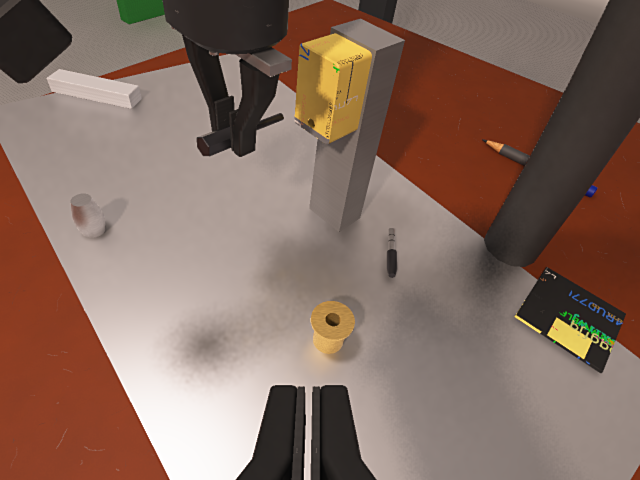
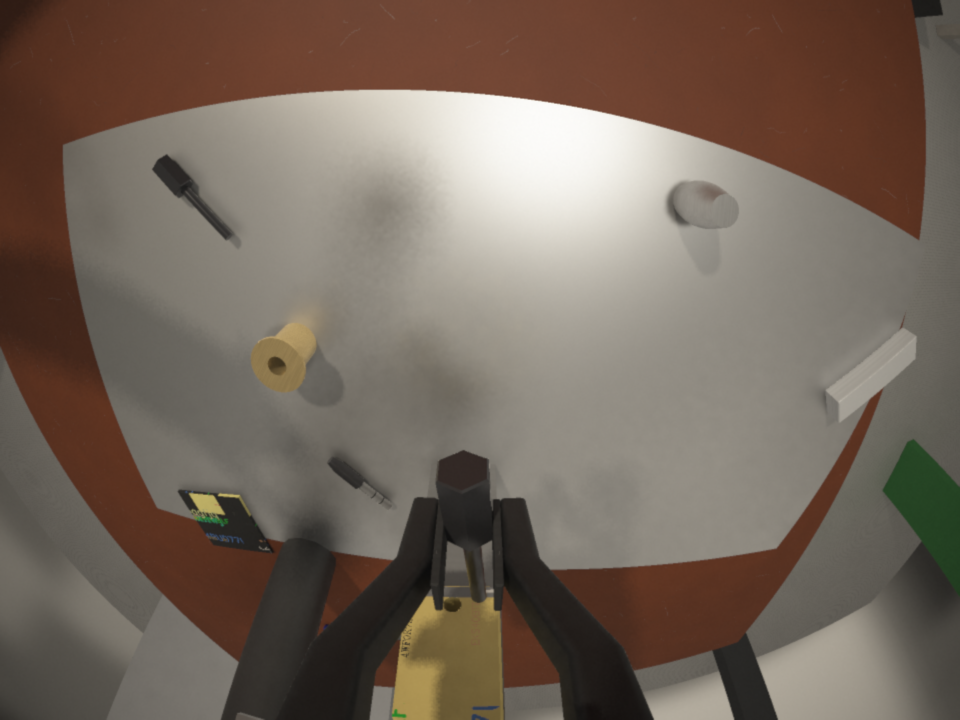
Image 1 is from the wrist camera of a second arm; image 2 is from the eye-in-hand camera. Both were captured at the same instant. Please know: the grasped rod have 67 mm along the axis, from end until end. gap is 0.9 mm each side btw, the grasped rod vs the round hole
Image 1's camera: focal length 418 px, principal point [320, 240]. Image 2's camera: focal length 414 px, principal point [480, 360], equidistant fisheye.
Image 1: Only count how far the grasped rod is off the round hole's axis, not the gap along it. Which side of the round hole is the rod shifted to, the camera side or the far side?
The far side, 2.9 mm.
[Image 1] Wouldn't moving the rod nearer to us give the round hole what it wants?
Yes
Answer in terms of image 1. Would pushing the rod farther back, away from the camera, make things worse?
Yes
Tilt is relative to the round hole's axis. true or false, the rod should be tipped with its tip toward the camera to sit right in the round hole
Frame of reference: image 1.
true
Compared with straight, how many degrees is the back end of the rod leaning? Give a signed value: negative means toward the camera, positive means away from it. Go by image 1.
-5°
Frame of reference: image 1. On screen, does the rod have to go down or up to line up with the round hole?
Down
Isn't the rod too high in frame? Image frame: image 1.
Yes
